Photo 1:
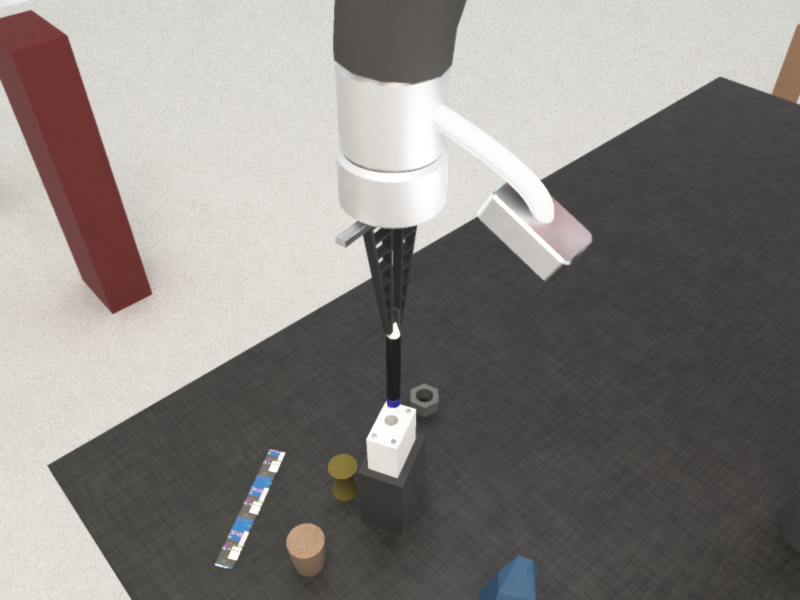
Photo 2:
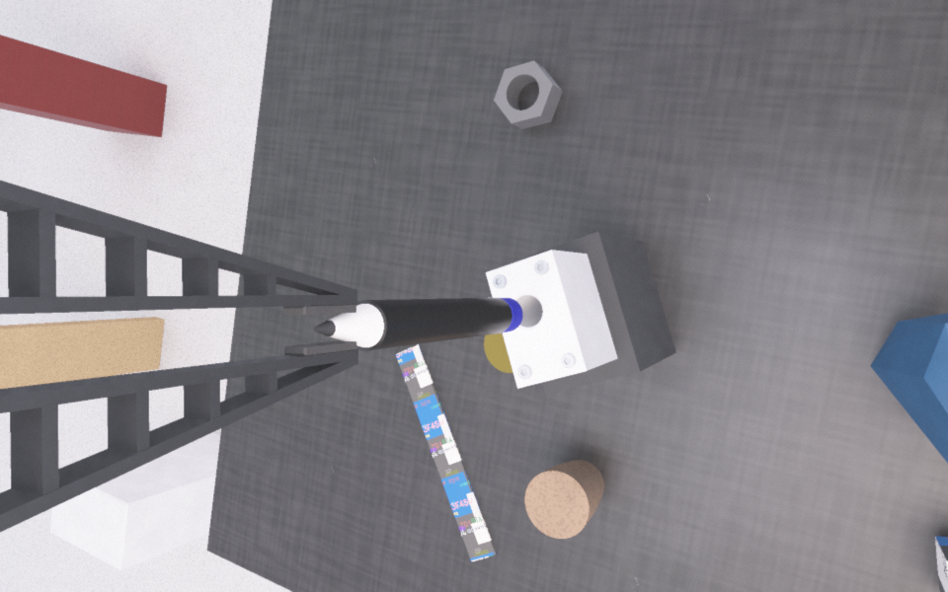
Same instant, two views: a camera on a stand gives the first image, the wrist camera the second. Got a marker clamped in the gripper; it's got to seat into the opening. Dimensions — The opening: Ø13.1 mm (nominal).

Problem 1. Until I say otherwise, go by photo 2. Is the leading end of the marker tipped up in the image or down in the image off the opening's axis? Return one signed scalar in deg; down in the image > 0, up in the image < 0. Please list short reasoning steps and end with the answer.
Leading end at (507,314)
50 mm back along its center line: (440,319)
If it were straight, that would be at (439,322)
The difference has a component of 2.4 px up in the image
At about 3.4 px/mm, that's 2.4 / 3.4 = 0.7 mm
Its back end leans asin(0.7 / 50) = 1° that way, so its leading end points down in the image
=> 1
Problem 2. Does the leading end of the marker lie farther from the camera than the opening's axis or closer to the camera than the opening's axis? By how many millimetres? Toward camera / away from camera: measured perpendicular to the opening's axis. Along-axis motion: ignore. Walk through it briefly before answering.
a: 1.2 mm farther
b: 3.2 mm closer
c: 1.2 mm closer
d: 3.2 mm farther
Photo 2: leading end at (507,314), opening at (526,311)
Photo 1: leading end at (393,403), opening at (391,419)
Let g be the gap along the axis, d the offset away from photo 2's camera, and s the offset downward in photo 2
s ≈ 0.5 mm
In photo 2 it looks 6.8 mm out along the axis: 0.38 g + 0.92 d = 6.8
In photo 1 it looks 14.2 mm out along the axis: 0.62 g + 0.43 d - 0.66 s = 14.2
Solving: g = 25.7 mm, d = -3.2 mm
=> b
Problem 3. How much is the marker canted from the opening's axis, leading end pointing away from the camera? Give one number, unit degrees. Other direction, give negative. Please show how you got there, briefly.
Leading end at (507,314)
50 mm back along its center line: (440,319)
If it were straight, that would be at (439,322)
The difference has a component of 1.1 px closer to the camera
At about 2.96 px/mm, that's 1.1 / 2.96 = 0.4 mm
Its back end leans asin(0.4 / 50) = 0° that way
=> 0
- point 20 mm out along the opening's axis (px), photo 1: (390,405)
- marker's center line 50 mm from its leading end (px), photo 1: (393,365)
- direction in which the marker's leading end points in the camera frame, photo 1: [0.00, 0.74, 0.67]
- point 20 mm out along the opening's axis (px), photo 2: (506,313)
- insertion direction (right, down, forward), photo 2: [0.45, -0.02, 0.89]
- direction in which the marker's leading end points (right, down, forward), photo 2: [0.44, -0.01, 0.90]
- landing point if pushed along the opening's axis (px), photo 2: (534,311)
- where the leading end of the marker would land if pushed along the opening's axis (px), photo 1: (394,421)
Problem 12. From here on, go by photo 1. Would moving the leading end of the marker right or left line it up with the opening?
left
